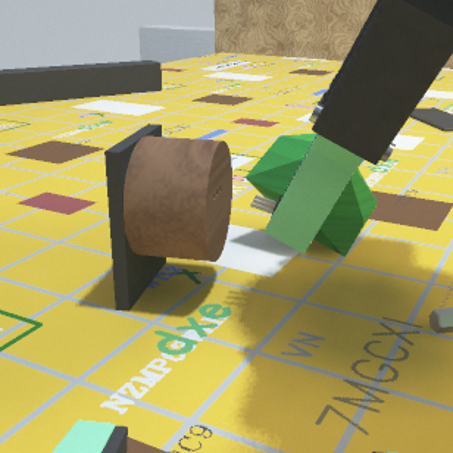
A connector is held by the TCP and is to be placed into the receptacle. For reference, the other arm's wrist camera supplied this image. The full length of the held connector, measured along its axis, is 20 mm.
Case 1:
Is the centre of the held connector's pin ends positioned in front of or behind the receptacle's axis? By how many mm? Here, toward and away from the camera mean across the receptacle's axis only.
0 mm
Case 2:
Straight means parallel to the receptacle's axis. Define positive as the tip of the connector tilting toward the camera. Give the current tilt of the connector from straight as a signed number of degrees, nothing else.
5
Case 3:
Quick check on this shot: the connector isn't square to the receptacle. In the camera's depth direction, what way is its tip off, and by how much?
Toward the camera, 5°
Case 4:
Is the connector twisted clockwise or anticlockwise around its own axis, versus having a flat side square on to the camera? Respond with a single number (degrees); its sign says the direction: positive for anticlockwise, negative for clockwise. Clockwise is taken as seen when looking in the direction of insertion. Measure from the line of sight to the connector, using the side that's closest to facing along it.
21
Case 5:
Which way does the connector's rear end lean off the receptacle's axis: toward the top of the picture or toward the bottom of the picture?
down
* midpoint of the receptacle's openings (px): [217, 192]
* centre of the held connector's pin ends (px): [253, 200]
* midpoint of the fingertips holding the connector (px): [291, 225]
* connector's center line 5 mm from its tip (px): [269, 206]
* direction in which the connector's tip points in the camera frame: [-0.94, -0.34, 0.06]
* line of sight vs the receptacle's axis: 77 deg
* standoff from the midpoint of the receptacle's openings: 10 mm
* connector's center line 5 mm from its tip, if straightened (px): [270, 201]
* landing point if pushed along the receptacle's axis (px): [217, 197]
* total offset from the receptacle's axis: 1 mm
